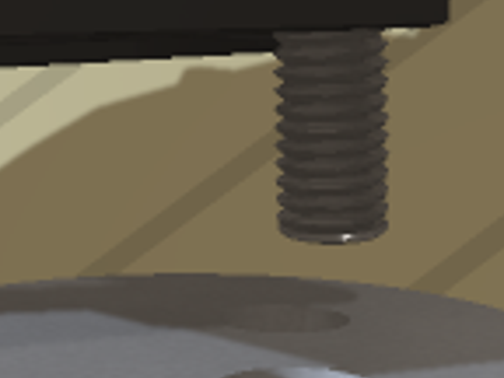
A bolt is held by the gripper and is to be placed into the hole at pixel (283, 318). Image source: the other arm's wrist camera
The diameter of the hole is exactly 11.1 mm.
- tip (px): (332, 229)
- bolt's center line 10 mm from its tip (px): (331, 117)
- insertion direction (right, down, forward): [-0.01, 1.00, 0.06]
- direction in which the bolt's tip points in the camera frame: [0.03, 0.98, 0.19]
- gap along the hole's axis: 6 mm
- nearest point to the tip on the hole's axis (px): (283, 242)
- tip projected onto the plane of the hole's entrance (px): (331, 301)
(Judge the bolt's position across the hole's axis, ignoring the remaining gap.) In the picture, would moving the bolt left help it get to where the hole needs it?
Yes
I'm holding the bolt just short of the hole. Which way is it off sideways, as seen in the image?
Right.
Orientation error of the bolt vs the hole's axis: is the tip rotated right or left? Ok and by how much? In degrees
1.4° right
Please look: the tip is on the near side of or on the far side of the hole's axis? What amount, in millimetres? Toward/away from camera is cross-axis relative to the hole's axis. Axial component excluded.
8 mm to the far side
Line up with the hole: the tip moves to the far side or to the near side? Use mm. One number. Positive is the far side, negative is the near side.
-8
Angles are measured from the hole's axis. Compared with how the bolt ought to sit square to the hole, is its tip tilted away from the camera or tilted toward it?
Away from the camera
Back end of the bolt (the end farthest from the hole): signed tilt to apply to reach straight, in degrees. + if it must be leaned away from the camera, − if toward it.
7.4°
